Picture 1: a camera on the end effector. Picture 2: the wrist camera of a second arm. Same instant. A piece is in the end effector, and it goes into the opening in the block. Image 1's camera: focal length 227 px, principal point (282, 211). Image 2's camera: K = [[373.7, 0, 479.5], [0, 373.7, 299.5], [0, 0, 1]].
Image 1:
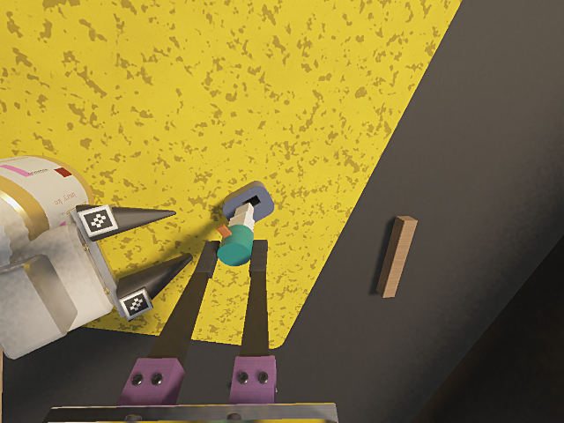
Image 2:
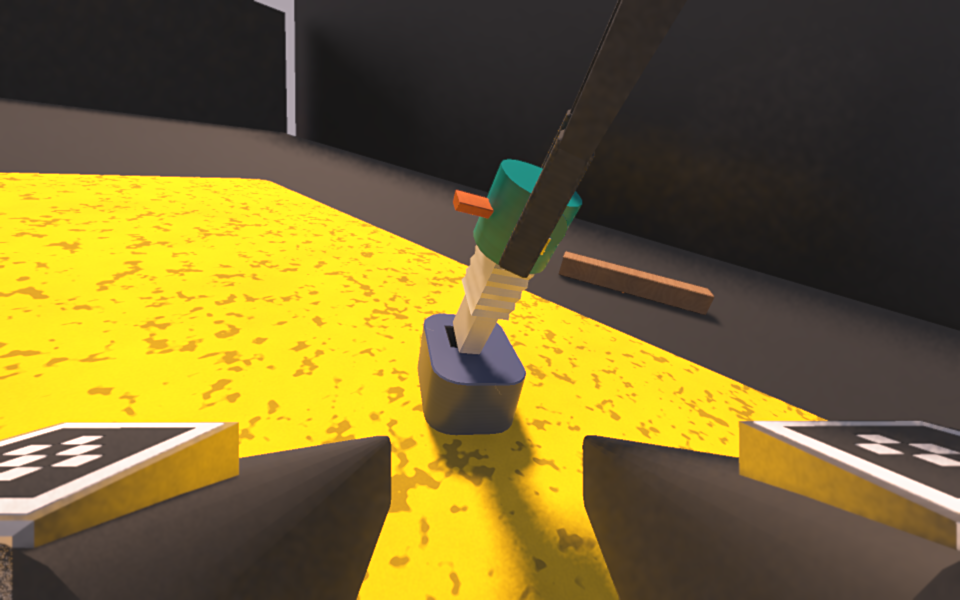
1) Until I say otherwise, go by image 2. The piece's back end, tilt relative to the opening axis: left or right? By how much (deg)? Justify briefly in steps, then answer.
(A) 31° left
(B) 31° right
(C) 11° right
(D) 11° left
Leading end at (465, 338)
20 mm back along its center line: (486, 294)
If it were straight, that would be at (476, 284)
The difference has a component of 12.0 px right
At about 3.19 px/mm, that's 12.0 / 3.19 = 3.8 mm
Its back end leans asin(3.8 / 20) = 11° that way, so its leading end points left
Answer: C
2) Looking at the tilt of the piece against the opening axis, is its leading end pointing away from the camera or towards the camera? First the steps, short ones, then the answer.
If it were straight, the piece would be seen about 60° from end-on
It's seen about 48° from end-on
Its back end leans 60 - 48 = 12° towards the camera, so its leading end points away from the camera
Answer: away
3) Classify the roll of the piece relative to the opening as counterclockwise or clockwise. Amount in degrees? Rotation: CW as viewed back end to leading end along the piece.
counterclockwise, 3°
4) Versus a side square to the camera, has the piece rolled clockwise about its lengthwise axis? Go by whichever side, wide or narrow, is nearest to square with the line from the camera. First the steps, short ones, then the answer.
Across its leading end, its midline runs from (455, 337) to (474, 339)
Square to the camera, that would run from (456, 334) to (474, 343)
So it's rolled about 29° counterclockwise
Answer: no
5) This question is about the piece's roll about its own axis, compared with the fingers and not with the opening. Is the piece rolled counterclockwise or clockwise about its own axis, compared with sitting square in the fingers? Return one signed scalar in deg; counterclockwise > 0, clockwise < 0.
+27
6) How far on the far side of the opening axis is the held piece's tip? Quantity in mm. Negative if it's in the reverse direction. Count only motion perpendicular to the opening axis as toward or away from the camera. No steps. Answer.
-6.5
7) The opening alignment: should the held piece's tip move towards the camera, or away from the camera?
away
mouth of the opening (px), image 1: (251, 202)
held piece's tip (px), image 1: (245, 208)
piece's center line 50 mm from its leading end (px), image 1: (236, 247)
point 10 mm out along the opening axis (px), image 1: (252, 206)
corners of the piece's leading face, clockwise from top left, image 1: (236, 208), (249, 202), (253, 208), (241, 213)
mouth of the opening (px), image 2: (458, 336)
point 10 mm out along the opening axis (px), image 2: (463, 311)
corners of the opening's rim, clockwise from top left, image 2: (445, 326), (465, 327), (473, 347), (451, 346)
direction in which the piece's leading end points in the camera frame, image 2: [-0.35, 0.74, 0.58]
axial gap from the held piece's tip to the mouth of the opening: 3.4 mm
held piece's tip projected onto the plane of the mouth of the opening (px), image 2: (463, 347)
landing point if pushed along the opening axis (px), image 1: (245, 206)
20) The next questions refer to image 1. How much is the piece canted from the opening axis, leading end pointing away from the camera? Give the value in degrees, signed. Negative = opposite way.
-12
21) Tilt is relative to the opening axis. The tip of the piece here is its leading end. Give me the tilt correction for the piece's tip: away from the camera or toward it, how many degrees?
Away from the camera, 12°
